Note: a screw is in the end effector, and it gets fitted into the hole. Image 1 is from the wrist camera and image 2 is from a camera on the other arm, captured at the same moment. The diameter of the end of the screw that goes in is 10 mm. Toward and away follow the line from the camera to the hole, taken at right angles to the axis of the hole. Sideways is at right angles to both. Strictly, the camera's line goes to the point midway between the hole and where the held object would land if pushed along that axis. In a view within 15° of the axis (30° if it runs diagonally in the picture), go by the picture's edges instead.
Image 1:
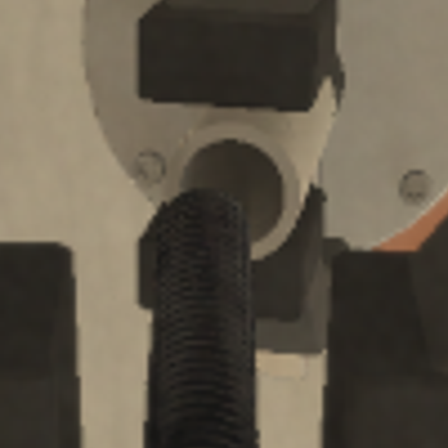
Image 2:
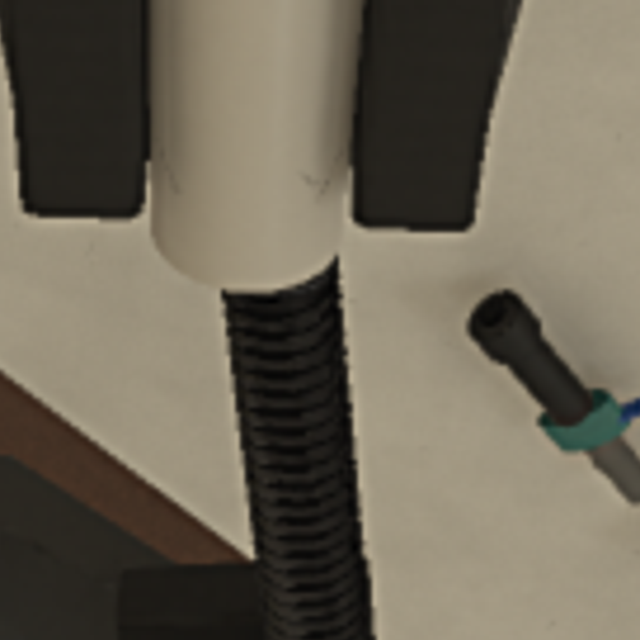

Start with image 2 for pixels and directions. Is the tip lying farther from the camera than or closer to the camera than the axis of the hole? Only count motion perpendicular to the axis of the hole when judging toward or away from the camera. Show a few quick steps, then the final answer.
Image 2: tip at (277, 255), hole at (247, 226)
Image 1: tip at (203, 229), hole at (232, 194)
Let g be the gap along the axis, d the offset away from image 2's camera, and s the offset to the right in image 2
s ≈ 2.5 mm
In image 2 it looks 2.3 mm out along the axis: 0.76 g - 0.65 d + 0.01 s = 2.3
In image 1 it looks -0.9 mm across the axis (right is positive): -0.9 d + 0.44 s = -0.9
Solving: g = 4.9 mm, d = 2.2 mm
Answer: farther
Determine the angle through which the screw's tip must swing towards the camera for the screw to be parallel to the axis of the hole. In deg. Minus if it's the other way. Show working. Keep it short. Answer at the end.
Tip at (277, 255)
30 mm back along its center line: (307, 539)
If it were straight, that would be at (264, 501)
The difference has a component of 40.0 px closer to the camera
At about 8.75 px/mm, that's 40.0 / 8.75 = 4.6 mm
Its tail end leans asin(4.6 / 30) = 9° that way, so its tip points farther from the camera
Answer: +9
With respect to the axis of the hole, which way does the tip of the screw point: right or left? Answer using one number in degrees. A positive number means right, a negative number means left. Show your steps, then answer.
Tip at (277, 255)
30 mm back along its center line: (307, 539)
If it were straight, that would be at (264, 501)
The difference has a component of 44.4 px right
At about 11.05 px/mm, that's 44.4 / 11.05 = 4.0 mm
Its tail end leans asin(4.0 / 30) = 8° that way, so its tip points left
Answer: -8
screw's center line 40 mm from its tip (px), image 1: (201, 430)
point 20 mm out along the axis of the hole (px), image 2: (240, 406)
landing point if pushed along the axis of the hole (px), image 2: (280, 208)
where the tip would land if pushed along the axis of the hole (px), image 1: (211, 216)
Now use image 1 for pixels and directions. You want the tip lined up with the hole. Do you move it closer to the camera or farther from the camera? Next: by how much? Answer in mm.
closer, 3.2 mm
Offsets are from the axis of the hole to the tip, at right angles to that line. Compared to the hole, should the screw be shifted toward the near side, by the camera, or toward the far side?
Toward the near side, 3.2 mm.
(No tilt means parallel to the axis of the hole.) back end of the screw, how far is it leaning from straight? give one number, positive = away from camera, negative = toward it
+3°
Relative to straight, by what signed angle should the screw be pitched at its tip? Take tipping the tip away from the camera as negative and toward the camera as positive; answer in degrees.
-3°
